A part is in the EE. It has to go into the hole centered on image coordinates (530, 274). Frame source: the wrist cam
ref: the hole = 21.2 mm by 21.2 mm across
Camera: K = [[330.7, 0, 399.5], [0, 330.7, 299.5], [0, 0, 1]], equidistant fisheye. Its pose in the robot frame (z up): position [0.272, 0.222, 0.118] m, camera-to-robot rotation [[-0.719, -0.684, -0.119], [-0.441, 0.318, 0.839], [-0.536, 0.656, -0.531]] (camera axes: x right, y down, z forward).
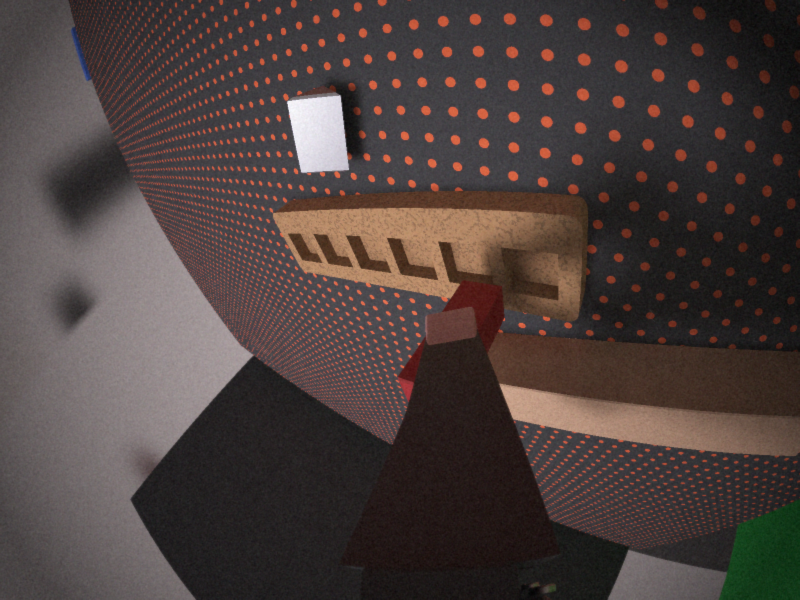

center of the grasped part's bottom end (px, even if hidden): (484, 298)
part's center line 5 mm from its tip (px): (480, 306)
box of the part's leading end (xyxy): [465, 280, 503, 314]
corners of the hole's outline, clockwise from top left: (501, 247), (558, 254), (558, 300), (507, 291)
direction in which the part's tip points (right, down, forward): [0.51, -0.64, 0.58]
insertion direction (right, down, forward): [0.54, -0.66, 0.53]
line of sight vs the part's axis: 46 degrees
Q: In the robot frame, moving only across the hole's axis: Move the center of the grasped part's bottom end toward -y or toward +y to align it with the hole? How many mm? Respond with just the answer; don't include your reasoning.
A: 19 mm -y
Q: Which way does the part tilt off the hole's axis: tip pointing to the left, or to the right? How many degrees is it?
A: 1 degree left
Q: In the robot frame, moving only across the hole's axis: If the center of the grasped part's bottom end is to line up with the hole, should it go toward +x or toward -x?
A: -x
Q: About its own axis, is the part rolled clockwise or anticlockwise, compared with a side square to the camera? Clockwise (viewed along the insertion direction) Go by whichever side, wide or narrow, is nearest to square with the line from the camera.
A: anticlockwise
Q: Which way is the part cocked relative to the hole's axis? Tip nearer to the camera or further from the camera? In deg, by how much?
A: 3 degrees further
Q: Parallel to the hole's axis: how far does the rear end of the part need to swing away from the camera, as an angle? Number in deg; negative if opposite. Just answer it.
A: 3
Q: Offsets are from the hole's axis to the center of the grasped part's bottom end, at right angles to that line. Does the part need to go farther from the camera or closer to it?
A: Closer to the camera, by 15 mm.
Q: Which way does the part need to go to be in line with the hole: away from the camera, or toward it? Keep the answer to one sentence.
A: It needs to go toward the camera.
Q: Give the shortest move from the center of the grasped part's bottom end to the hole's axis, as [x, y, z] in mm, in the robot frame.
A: [-3.6, -18.6, 0.0]
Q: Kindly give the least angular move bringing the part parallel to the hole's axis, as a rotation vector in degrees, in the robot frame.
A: [-3, 0, 0]
